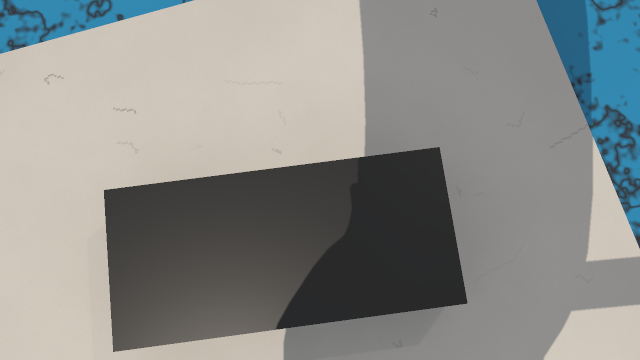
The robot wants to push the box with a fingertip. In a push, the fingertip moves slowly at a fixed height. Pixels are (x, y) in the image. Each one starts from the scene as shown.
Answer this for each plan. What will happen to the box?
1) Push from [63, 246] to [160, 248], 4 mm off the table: It slides along with almost no turn.
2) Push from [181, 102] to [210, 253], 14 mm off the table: It slides, and turns counterclockwise by about 25° (seen from above).
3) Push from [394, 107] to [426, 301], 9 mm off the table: It slides, and turns clockwise by about 45° (seen from above).
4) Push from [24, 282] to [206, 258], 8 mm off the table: It slides along with almost no turn.
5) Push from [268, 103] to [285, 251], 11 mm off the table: It slides along with almost no turn.
